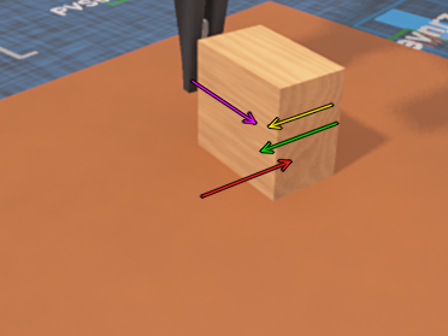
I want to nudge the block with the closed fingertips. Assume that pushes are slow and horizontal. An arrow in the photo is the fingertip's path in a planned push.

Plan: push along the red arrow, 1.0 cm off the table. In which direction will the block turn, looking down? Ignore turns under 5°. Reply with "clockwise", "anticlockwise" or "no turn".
anticlockwise
